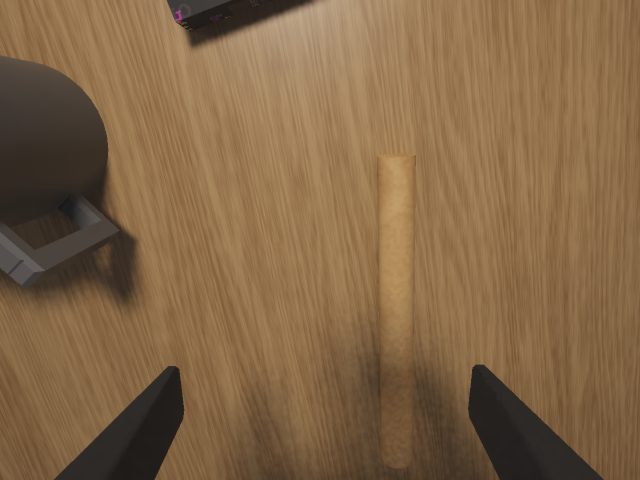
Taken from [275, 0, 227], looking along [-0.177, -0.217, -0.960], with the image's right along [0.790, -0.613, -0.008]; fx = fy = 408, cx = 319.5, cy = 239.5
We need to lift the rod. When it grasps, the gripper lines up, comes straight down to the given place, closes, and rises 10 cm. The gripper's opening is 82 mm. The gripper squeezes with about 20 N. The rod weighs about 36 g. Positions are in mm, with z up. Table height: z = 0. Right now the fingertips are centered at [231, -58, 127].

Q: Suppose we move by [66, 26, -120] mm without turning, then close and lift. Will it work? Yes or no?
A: Yes

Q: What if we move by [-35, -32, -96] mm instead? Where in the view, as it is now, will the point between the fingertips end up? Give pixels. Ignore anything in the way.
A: [310, 351]

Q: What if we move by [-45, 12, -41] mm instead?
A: [215, 361]
